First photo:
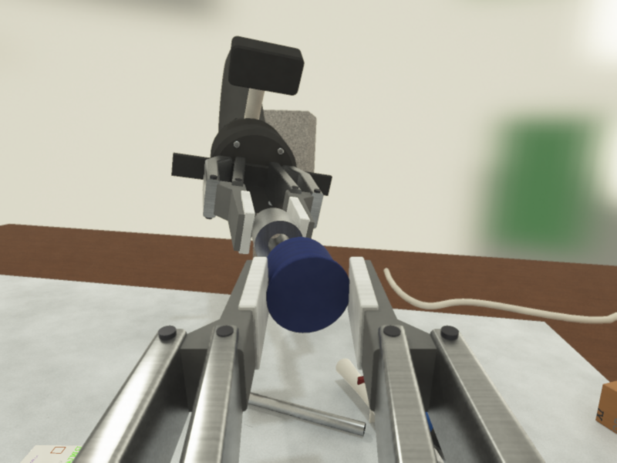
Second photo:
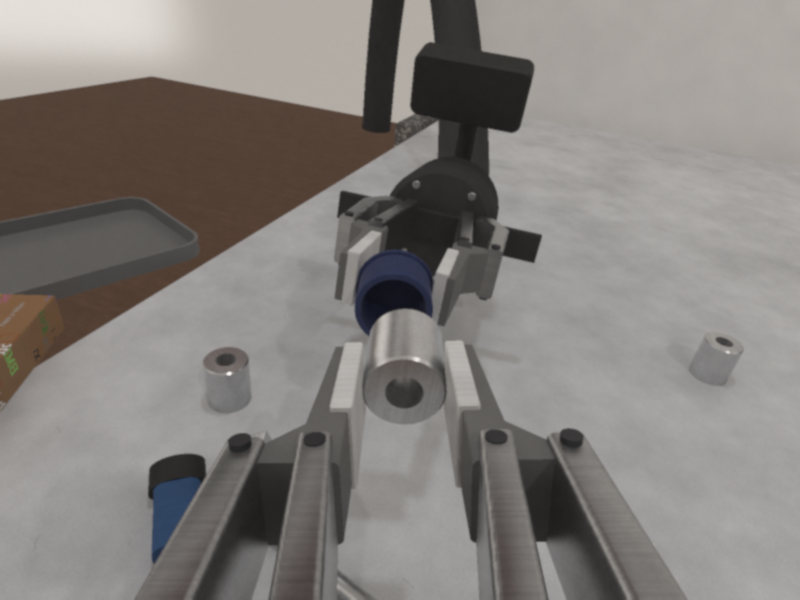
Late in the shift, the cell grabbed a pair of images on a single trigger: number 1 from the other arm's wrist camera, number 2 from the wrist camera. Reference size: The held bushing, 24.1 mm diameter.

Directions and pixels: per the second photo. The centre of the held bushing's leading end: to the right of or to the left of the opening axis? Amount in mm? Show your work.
Leading end at (405, 341), opening at (393, 310)
Gap along the axis ≈ 25.8 mm
Pushed straight in, it lands at (405, 309)
Its miss has a component of 11.9 px right
Scale that way ≈ 2.66 px/mm
Offset = 11.9 / 2.66 = 4.5 mm
Answer: Right, 4.5 mm

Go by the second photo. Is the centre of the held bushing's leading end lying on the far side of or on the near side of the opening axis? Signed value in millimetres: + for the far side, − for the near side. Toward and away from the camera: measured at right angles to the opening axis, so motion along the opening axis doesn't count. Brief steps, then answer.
The second photo: leading end at (405, 341), opening at (393, 310)
The first photo: leading end at (279, 244), opening at (298, 268)
Let g be the gap along the axis, d the offset away from the second photo's camera, and s the offset to the right in the second photo
s ≈ 4.5 mm
In the second photo it looks 10.0 mm out along the axis: 0.41 g + 0.91 d - 0.03 s = 10.0
In the first photo it looks 14.3 mm out along the axis: 0.47 g - 0.78 d + 0.42 s = 14.3
Solving: g = 25.7 mm, d = -0.4 mm
Answer: -0.4

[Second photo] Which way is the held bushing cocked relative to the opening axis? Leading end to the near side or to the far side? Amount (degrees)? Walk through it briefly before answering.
If it were straight, the held bushing would be seen about 28° from end-on
It's seen about 32° from end-on
Its tail end leans 32 - 28 = 4° to the far side, so its leading end points to the near side
Answer: Near side, 4°
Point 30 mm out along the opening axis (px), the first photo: (287, 242)
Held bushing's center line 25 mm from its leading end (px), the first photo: (273, 230)
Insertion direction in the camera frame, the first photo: [0.21, 0.34, -0.92]
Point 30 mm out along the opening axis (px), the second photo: (391, 348)
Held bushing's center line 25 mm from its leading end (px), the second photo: (404, 387)
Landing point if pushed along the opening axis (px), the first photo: (288, 267)
